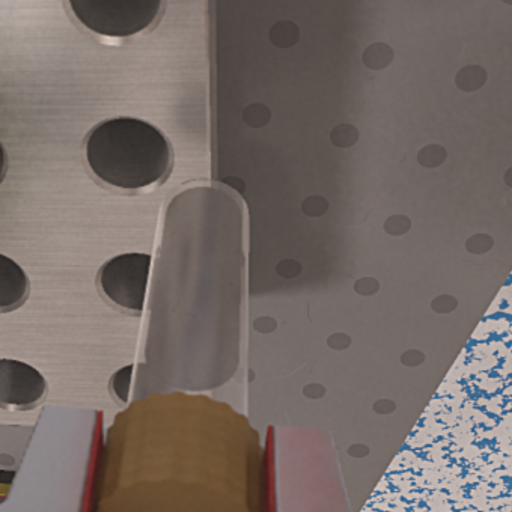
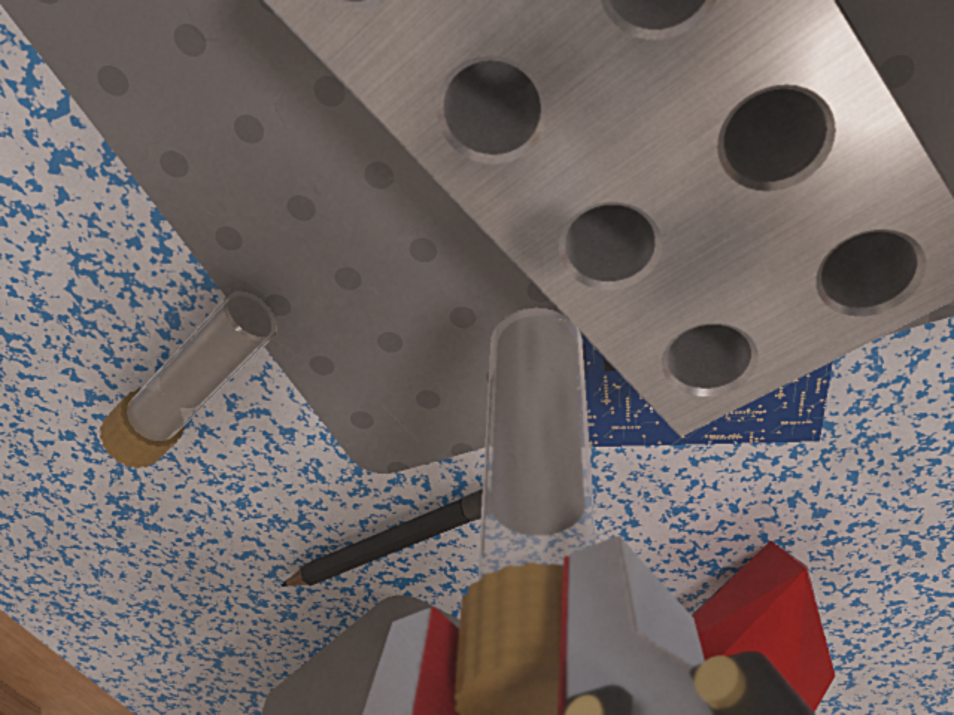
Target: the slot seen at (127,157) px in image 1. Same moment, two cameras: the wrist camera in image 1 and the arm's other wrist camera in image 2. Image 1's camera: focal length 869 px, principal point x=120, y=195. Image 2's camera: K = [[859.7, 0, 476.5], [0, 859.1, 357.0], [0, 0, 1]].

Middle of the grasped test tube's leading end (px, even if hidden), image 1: x=204, y=214
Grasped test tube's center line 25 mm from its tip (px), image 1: x=197, y=291
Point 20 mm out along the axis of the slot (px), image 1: x=116, y=211
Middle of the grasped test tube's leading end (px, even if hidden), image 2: x=536, y=340
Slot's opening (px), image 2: x=610, y=247
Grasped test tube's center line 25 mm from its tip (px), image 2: x=536, y=431
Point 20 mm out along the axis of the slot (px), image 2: x=612, y=303
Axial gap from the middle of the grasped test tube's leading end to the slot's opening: 19.0 mm
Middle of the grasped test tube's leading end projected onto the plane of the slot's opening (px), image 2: x=539, y=287
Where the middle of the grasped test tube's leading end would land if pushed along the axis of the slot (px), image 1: x=207, y=162

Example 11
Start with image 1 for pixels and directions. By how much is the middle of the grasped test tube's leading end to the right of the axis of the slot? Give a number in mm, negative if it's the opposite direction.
17.5

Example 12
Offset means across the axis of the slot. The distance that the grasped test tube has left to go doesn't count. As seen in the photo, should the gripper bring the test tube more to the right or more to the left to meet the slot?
It should bring it more to the left.

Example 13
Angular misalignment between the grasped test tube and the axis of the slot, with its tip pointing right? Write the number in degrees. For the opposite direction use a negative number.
1

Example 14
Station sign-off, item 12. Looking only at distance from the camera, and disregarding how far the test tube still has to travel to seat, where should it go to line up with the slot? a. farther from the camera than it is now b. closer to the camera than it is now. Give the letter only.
a

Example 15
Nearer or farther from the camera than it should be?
nearer

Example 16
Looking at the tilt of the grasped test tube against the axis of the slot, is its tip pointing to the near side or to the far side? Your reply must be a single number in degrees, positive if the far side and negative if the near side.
3

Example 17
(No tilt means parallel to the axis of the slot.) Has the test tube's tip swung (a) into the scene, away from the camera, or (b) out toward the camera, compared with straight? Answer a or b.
a

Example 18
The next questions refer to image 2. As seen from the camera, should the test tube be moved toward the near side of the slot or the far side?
near

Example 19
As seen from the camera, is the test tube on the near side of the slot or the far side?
far
